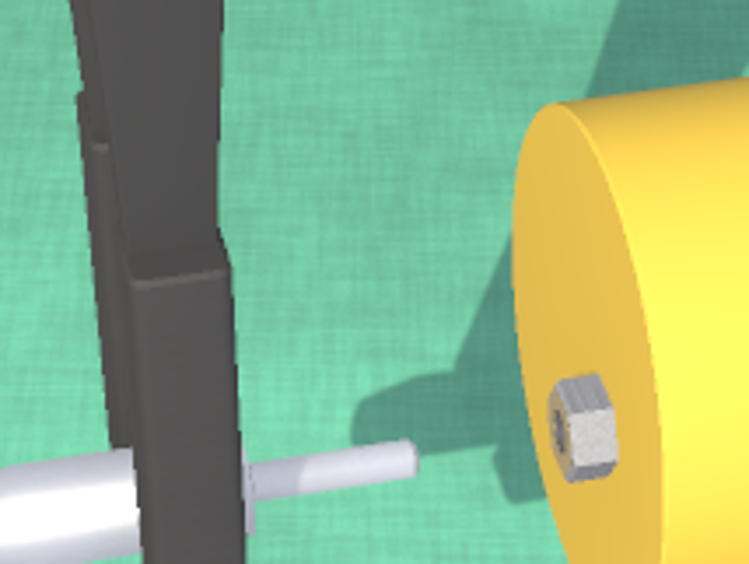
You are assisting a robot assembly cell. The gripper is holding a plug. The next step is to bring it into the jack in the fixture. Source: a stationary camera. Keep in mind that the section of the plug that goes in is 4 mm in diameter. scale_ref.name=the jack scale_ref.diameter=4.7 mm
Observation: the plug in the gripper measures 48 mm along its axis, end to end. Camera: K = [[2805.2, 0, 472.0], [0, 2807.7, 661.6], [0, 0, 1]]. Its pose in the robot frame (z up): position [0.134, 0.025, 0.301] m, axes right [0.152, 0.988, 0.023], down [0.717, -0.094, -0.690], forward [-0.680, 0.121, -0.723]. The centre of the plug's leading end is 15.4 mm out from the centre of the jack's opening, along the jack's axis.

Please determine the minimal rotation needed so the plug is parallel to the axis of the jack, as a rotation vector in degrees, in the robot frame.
[0, 0, 0]
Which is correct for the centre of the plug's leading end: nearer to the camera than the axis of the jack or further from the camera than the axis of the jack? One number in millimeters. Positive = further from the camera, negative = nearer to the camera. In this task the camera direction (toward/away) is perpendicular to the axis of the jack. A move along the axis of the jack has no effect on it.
+0.2
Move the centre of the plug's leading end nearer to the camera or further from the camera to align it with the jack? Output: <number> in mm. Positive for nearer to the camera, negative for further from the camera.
+0.2
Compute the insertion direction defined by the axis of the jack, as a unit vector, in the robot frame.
[-0.10, 0.99, 0.00]
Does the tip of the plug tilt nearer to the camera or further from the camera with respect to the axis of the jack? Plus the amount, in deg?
Further, 0.3°
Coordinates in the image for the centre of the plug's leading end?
(416, 457)
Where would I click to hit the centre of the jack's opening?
(560, 432)
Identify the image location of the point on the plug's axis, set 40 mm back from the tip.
(29, 517)
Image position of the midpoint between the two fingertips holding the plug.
(177, 527)
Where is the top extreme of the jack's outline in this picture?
(556, 409)
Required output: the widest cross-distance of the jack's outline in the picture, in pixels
45 px
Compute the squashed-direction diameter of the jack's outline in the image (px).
11 px
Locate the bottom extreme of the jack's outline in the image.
(563, 454)
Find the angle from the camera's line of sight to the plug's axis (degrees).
79.1°
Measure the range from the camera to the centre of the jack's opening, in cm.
29.3 cm
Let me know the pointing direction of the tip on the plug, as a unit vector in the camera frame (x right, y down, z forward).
[0.97, -0.16, 0.20]
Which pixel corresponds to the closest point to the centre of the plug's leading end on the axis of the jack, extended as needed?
(416, 455)
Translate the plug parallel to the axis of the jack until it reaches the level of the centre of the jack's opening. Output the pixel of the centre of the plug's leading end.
(559, 434)
